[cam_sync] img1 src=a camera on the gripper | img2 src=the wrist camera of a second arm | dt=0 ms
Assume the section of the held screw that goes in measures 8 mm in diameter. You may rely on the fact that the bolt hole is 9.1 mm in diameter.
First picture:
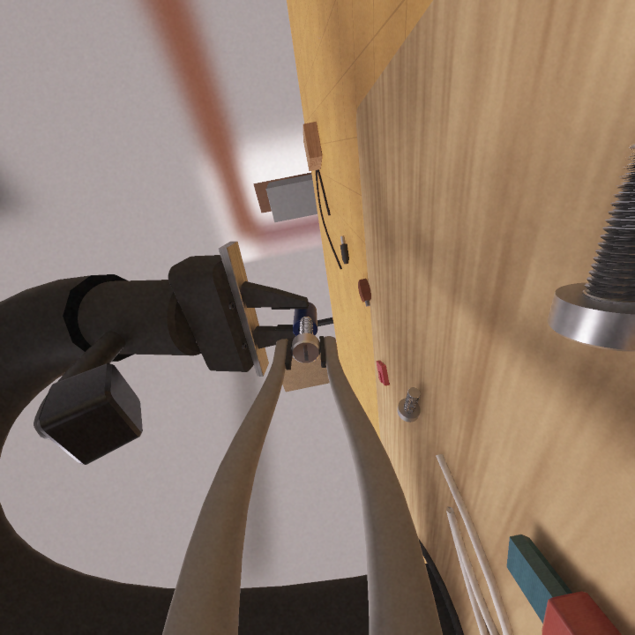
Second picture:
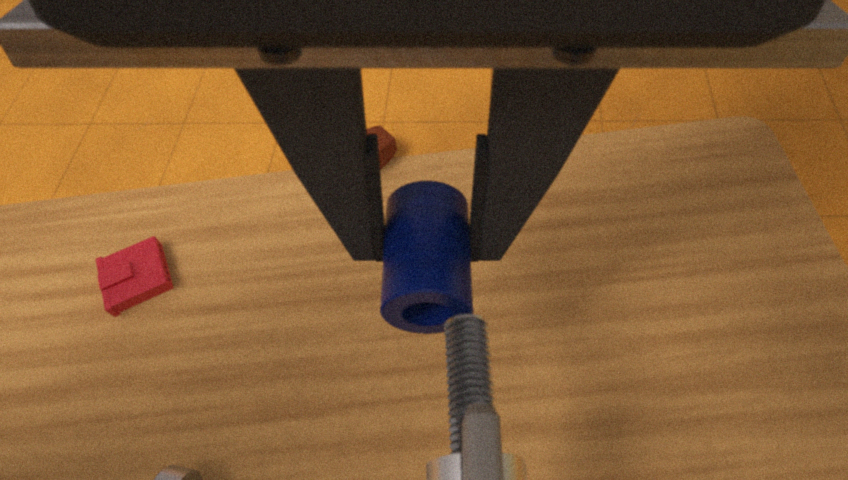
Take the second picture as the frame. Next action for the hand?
Move the held screw 6.9 mm left and 1.7 mm toward the camera. Then push it straight in.
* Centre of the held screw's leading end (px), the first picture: (306, 321)
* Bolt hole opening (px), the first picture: (305, 329)
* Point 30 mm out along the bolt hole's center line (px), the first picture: (304, 361)
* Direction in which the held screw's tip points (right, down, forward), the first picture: [-0.03, -0.51, 0.86]
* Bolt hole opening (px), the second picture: (426, 314)
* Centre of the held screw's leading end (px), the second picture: (465, 322)
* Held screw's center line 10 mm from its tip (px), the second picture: (469, 376)
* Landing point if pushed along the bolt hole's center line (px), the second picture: (465, 318)
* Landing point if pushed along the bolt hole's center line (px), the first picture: (306, 320)
